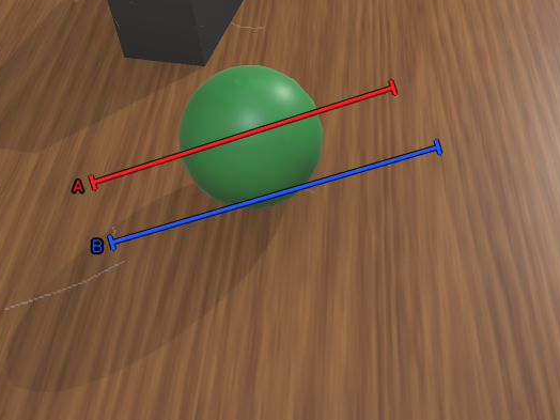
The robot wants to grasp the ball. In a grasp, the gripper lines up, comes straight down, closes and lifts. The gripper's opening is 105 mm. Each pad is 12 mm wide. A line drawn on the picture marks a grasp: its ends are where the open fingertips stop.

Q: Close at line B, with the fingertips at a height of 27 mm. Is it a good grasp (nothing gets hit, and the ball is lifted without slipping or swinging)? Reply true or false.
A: false
